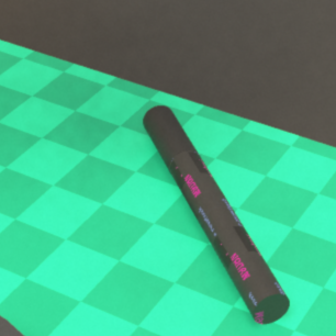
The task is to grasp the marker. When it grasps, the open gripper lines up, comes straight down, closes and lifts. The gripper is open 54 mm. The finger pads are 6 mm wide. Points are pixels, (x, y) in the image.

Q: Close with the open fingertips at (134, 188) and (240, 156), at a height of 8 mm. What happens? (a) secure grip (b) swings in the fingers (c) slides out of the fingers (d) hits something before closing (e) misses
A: a
